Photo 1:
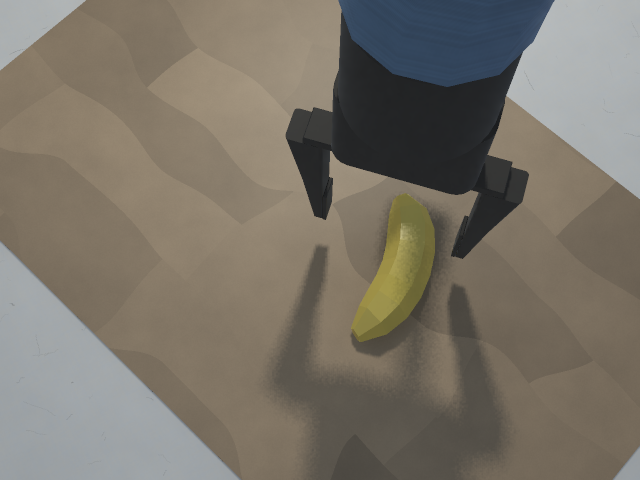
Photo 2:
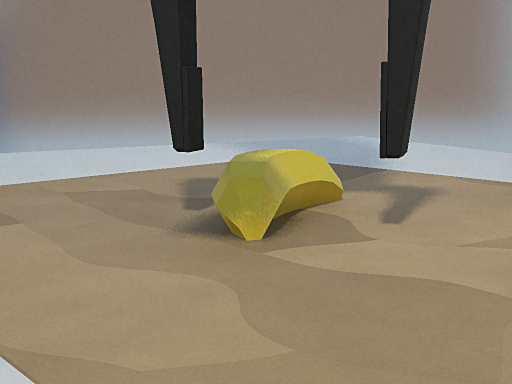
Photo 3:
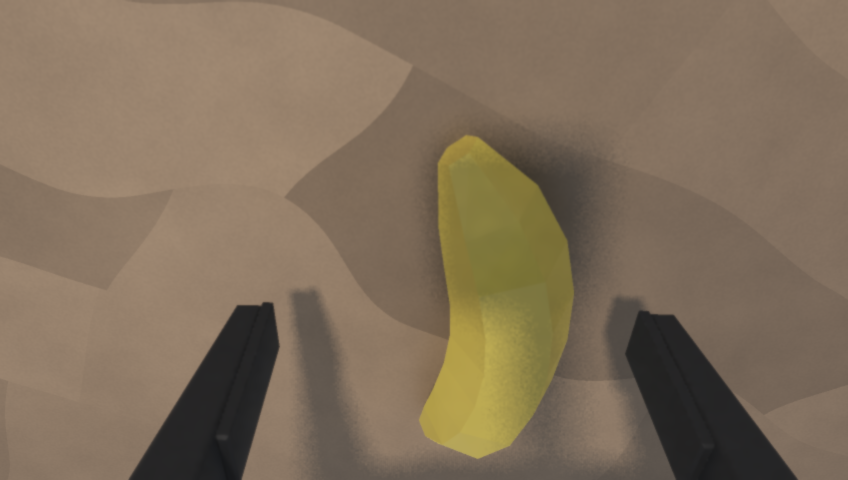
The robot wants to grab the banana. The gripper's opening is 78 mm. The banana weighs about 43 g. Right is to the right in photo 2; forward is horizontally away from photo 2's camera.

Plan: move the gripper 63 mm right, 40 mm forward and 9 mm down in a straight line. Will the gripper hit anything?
Yes.
